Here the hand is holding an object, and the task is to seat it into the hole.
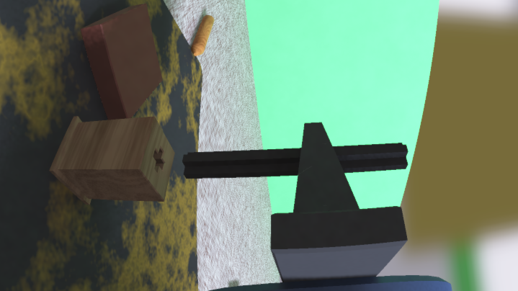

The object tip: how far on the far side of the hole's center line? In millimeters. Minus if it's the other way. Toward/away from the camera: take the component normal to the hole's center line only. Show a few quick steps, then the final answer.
Leading end at (186, 165), hole at (159, 159)
Gap along the axis ≈ 12.1 mm
Pushed straight in, it lands at (157, 165)
Its miss has a component of 1.7 px closer to the camera
Scale that way ≈ 1.11 px/mm
Offset = 1.7 / 1.11 = 1.5 mm
=> -1.5
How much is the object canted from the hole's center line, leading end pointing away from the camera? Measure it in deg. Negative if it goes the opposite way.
0
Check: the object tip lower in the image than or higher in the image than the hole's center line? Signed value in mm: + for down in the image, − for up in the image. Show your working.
Leading end at (186, 165), hole at (159, 159)
Gap along the axis ≈ 12.1 mm
Pushed straight in, it lands at (157, 165)
Its miss has a component of 6.0 px down in the image
Scale that way ≈ 2.6 px/mm
Offset = 6.0 / 2.6 = 2.3 mm
=> 2.3
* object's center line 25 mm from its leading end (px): (253, 163)
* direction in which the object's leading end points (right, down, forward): [-1.00, 0.05, 0.05]
